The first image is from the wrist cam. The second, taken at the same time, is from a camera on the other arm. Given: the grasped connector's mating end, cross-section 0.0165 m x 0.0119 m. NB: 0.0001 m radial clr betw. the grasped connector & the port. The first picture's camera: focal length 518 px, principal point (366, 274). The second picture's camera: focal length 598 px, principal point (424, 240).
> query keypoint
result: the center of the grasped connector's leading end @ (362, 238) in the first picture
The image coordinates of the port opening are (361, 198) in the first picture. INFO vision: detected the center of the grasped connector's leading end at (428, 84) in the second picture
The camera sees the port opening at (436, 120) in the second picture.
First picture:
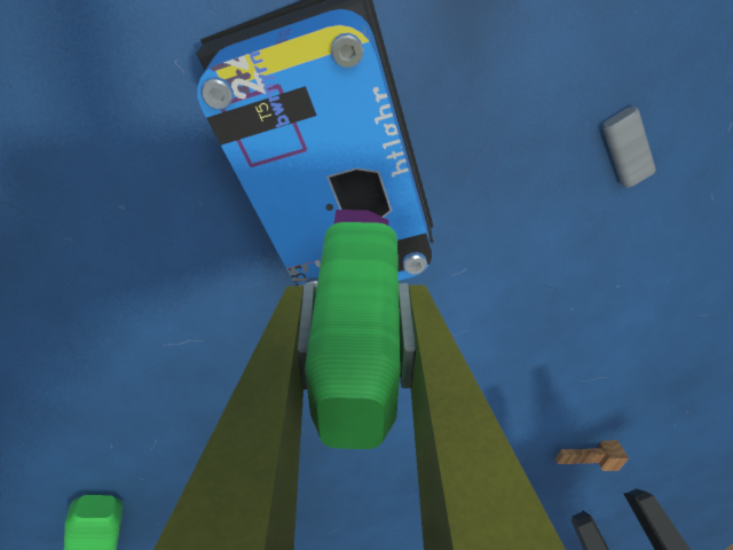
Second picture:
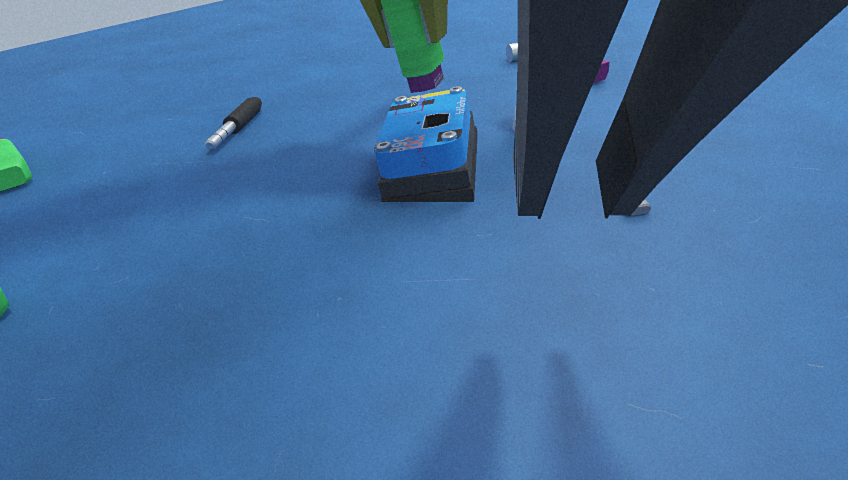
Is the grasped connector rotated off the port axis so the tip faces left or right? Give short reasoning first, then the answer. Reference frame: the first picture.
Tip at (362, 238)
30 mm back along its center line: (356, 334)
If it were straight, that would be at (363, 332)
The difference has a component of 7.5 px left
At about 5.23 px/mm, that's 7.5 / 5.23 = 1.4 mm
Its back end leans asin(1.4 / 30) = 3° that way, so its tip points right
Answer: Right
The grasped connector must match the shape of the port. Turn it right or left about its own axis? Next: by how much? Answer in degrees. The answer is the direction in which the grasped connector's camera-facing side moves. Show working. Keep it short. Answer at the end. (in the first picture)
Across its tip, its midline runs from (337, 238) to (387, 239)
Matched to the port, that would run from (338, 244) to (386, 233)
So it's rolled about 17° right
Answer: Left, 17°
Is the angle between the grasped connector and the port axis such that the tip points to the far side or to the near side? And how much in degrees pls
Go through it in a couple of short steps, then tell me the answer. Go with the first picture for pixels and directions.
If it were straight, the grasped connector would be seen about 36° from end-on
It's seen about 38° from end-on
Its back end leans 38 - 36 = 2° to the far side, so its tip points to the near side
Answer: Near side, 2°
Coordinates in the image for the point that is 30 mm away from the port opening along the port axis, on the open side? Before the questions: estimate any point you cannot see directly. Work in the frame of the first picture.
(363, 271)
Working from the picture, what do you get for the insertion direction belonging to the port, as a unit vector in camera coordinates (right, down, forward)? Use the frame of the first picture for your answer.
[-0.02, -0.65, 0.76]
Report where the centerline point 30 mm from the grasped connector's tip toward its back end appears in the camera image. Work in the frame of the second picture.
(411, 21)
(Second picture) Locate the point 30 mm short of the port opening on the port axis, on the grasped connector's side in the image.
(423, 59)
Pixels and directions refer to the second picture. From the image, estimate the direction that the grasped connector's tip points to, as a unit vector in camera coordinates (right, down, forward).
[0.26, 0.82, 0.52]
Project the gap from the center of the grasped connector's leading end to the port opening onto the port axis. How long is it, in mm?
17.9 mm
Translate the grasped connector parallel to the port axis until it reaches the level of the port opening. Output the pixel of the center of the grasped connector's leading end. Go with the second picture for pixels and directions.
(436, 120)
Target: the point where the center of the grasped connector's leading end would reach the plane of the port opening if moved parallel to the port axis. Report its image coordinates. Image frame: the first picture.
(361, 197)
